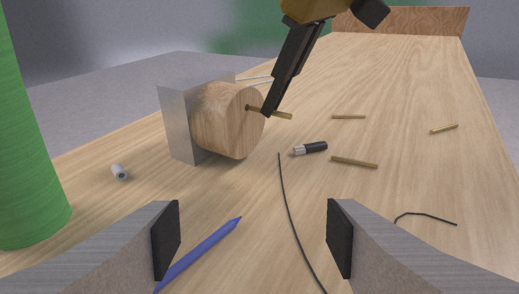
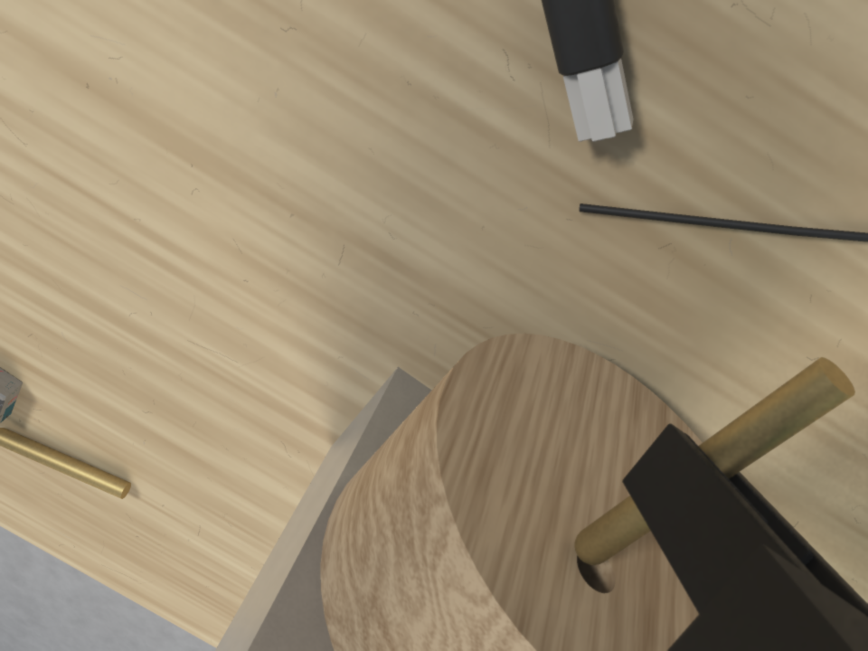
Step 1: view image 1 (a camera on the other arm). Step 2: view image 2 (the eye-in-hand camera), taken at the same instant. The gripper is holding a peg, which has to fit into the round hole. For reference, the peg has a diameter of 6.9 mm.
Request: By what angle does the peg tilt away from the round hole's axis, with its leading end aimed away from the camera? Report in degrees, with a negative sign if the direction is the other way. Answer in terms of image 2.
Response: 0
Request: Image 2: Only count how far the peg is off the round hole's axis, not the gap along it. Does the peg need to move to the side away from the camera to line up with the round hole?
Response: Yes
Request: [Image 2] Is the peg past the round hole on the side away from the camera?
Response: No
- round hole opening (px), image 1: (247,107)
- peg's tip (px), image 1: (248,107)
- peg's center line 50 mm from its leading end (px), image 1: (284,115)
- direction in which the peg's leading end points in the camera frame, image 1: [-0.83, -0.25, 0.49]
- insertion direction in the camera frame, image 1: [-0.83, -0.25, 0.49]
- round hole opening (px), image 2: (596,569)
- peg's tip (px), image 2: (581,553)
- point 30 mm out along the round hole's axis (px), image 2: (712,492)
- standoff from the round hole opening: 0.2 mm
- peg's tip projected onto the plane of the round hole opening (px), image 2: (581,554)
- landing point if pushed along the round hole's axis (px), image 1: (248,107)
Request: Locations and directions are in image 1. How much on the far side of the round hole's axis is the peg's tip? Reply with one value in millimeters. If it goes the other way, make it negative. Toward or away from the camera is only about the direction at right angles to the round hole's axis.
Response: 3.9
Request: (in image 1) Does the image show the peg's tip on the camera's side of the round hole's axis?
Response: no
